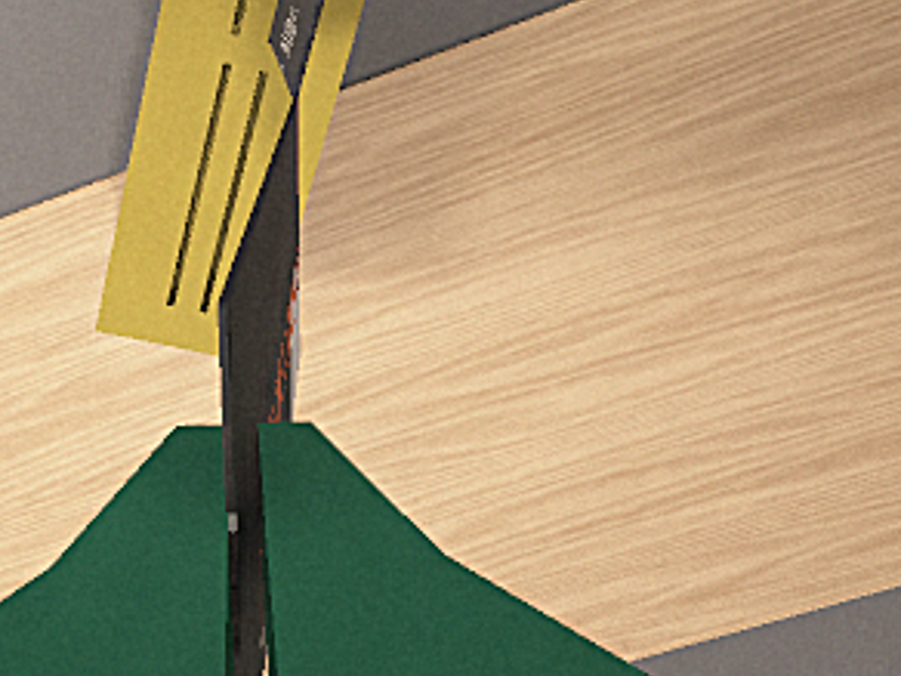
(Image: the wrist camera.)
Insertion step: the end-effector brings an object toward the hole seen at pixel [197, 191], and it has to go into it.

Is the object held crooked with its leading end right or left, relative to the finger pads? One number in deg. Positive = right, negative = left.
9

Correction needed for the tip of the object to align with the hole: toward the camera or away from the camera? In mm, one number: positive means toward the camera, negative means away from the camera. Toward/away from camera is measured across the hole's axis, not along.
5

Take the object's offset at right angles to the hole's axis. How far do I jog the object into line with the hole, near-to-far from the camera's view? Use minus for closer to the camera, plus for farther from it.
-5 mm

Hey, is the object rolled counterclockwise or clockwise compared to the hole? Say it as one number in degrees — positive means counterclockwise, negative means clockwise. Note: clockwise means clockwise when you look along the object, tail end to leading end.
15

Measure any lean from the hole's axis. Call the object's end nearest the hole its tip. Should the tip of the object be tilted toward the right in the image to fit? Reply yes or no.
no

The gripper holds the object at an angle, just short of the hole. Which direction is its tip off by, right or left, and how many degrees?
Right, 9 degrees

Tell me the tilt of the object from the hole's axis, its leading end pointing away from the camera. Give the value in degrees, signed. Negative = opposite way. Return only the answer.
2

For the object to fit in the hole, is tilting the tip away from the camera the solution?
No

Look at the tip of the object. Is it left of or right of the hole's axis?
right

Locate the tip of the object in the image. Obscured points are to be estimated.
[297, 232]

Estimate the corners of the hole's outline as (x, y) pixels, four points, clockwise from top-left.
[222, 65], [231, 67], [174, 303], [167, 302]

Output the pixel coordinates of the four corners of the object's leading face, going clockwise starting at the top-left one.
[294, 102], [299, 102], [300, 350], [295, 350]

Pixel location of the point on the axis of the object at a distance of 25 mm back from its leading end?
[288, 287]

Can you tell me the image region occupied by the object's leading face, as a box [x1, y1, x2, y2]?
[294, 102, 300, 350]

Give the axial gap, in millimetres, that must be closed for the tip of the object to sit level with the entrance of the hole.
13 mm

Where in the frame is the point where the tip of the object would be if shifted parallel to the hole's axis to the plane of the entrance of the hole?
[291, 208]
